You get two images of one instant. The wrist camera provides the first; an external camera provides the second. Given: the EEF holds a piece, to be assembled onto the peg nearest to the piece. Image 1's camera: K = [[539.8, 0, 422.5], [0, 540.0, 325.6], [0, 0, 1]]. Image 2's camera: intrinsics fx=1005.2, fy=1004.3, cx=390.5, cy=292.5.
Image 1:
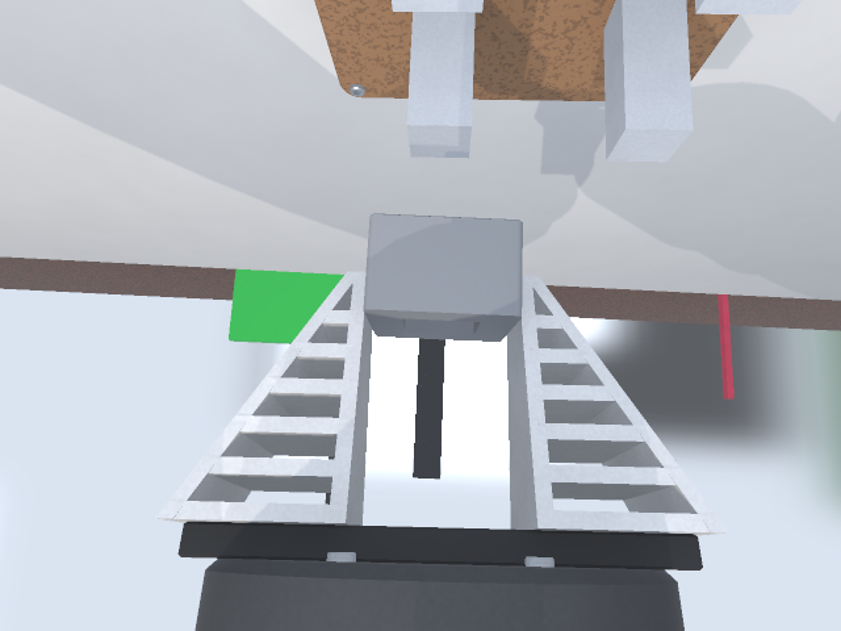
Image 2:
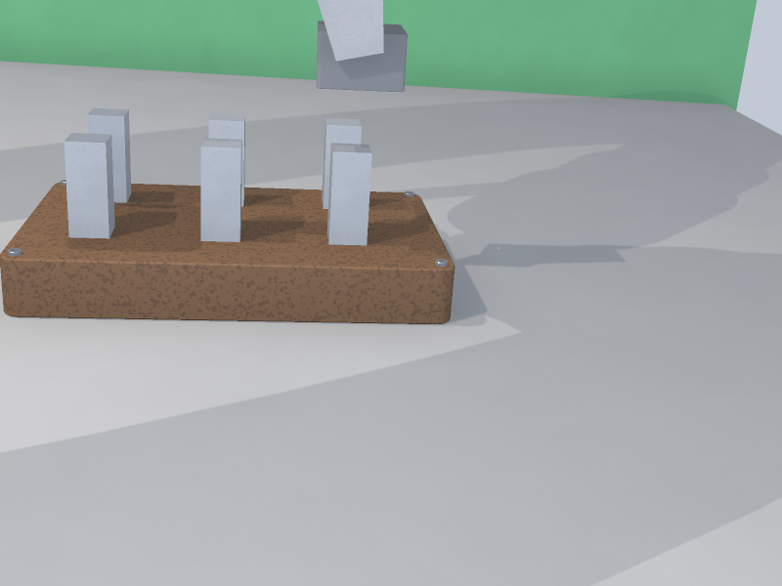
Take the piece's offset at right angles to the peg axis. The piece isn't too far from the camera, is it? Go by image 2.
Yes, it is.
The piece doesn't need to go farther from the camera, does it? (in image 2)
No, it doesn't.
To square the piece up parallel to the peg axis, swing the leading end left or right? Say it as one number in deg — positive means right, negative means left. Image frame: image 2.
-1
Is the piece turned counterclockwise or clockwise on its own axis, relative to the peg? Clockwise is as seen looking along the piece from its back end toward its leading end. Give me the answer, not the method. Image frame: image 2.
clockwise
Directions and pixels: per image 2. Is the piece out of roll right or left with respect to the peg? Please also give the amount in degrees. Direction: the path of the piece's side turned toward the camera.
left, 2°
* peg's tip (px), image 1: (439, 142)
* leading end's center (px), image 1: (443, 242)
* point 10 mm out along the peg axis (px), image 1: (438, 180)
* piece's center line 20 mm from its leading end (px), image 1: (440, 324)
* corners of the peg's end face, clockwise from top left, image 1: (406, 125), (471, 126), (468, 158), (410, 156)
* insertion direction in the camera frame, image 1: [0.04, -0.98, 0.18]
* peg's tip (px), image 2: (351, 147)
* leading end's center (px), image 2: (358, 83)
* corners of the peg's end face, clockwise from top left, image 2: (331, 142), (368, 144), (372, 153), (333, 151)
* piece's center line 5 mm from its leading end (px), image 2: (359, 69)
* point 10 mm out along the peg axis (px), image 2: (352, 122)
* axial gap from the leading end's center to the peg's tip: 24.9 mm
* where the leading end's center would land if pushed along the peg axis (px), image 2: (355, 147)
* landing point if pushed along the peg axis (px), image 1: (447, 146)
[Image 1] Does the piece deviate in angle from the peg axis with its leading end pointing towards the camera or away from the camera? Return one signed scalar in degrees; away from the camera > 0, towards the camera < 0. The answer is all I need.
1
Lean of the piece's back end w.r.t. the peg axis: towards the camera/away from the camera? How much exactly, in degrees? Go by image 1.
towards, 1°
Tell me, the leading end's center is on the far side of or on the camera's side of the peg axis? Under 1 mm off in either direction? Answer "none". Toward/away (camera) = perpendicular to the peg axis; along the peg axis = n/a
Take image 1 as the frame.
far side
